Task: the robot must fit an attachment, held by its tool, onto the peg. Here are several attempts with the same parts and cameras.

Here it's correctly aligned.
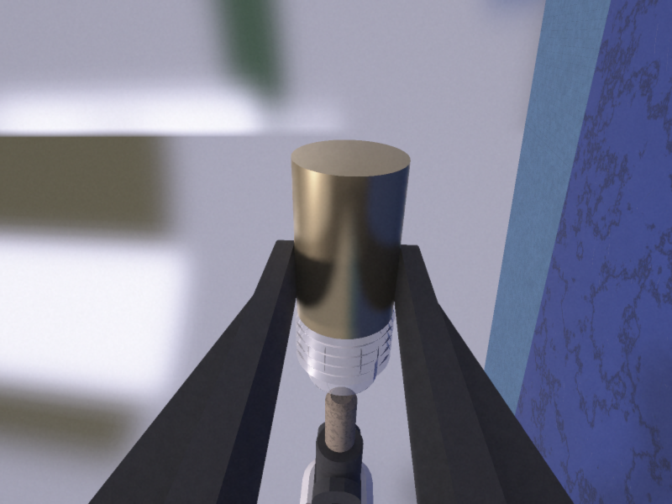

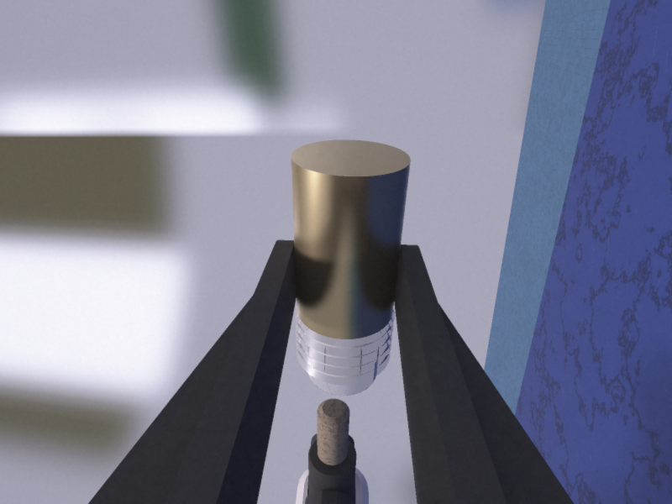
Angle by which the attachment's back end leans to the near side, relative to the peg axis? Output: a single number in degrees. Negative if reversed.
0.0
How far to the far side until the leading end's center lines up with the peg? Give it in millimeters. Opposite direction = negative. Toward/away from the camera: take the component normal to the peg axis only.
-4
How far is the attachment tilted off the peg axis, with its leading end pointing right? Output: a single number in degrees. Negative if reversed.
0.0
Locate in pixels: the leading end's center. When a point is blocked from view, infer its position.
(342, 368)

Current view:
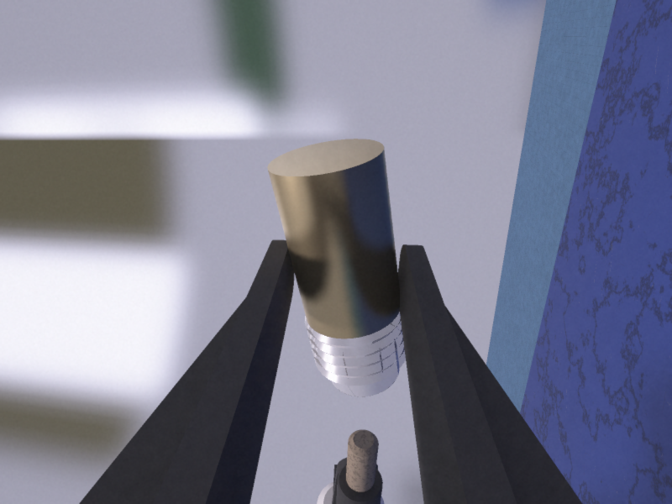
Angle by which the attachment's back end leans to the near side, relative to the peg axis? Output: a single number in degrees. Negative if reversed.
-0.1
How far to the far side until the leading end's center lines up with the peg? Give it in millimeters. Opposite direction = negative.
-2
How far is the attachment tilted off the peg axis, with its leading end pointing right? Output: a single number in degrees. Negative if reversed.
10.9
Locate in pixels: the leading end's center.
(364, 370)

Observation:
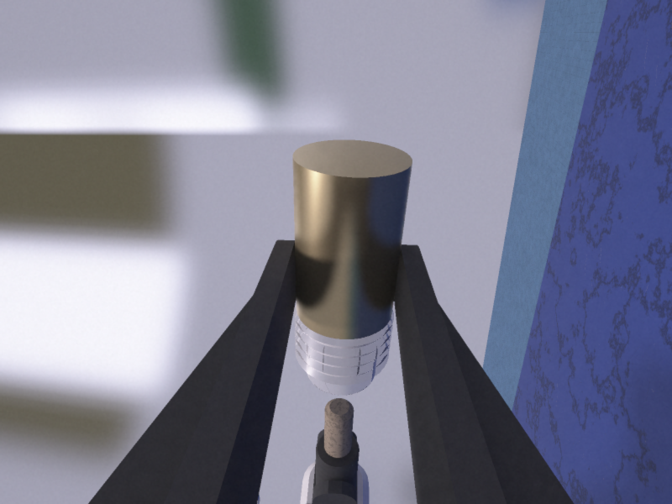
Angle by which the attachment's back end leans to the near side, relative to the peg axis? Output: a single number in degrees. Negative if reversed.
0.2
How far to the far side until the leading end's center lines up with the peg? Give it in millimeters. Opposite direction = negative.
7
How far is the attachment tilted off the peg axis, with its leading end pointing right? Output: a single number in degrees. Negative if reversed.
-0.5
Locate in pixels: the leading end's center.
(340, 368)

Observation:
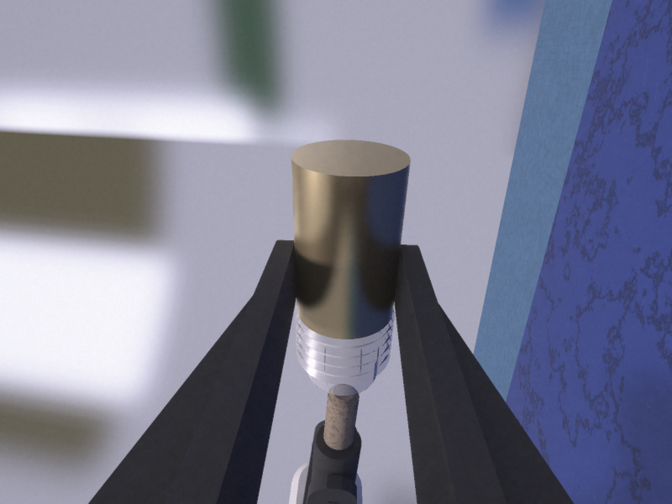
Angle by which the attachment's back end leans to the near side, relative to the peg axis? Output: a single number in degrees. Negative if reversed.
2.1
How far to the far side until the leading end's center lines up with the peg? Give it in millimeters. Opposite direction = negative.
2
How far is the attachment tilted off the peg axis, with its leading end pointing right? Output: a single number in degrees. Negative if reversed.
3.1
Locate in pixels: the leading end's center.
(342, 368)

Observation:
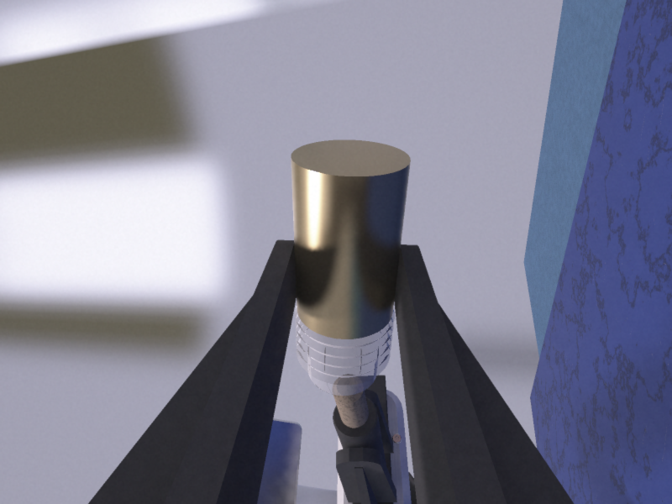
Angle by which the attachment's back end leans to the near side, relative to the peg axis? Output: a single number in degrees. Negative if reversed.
-13.3
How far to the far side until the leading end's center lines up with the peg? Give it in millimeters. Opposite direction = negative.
0
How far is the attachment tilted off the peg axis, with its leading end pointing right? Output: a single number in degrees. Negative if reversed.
-12.1
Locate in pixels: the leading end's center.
(342, 368)

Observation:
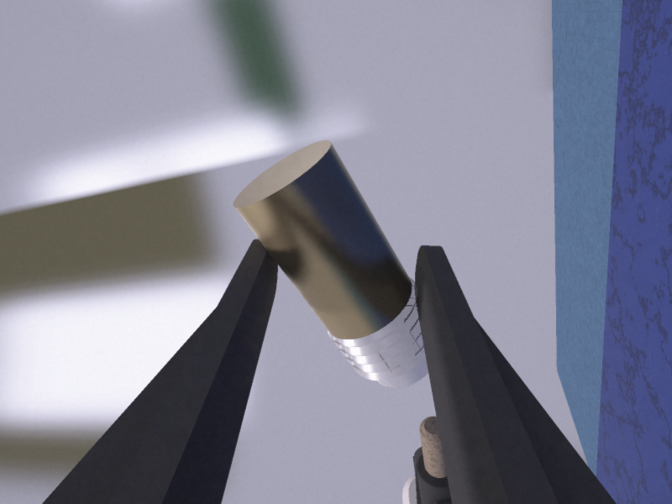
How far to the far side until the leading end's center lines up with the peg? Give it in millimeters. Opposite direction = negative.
1
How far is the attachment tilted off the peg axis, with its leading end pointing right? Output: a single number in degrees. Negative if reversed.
19.0
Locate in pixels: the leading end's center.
(405, 359)

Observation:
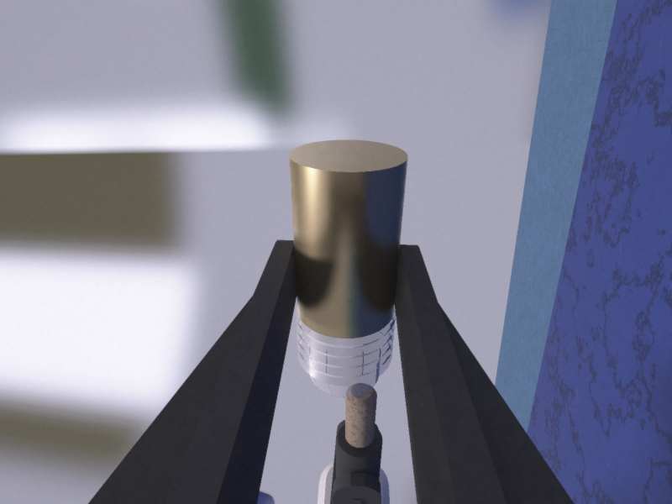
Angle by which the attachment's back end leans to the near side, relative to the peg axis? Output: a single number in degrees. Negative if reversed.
0.0
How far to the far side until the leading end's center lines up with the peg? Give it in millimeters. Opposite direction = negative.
5
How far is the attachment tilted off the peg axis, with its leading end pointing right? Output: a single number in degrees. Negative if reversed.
0.0
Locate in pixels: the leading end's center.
(344, 371)
